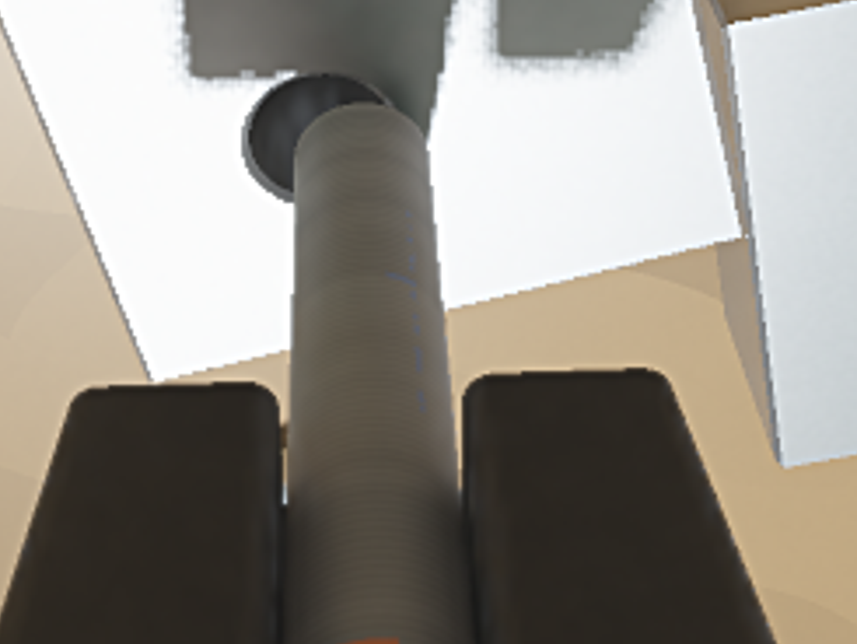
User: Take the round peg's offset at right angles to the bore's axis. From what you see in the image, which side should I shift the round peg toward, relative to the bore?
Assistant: The left

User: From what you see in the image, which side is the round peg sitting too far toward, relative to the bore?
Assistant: The right

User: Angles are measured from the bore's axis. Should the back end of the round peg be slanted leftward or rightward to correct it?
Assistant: It should be slanted rightward.

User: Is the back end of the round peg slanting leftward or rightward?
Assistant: It slants leftward.

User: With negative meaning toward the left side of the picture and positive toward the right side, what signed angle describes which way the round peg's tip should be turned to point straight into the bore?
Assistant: -2°
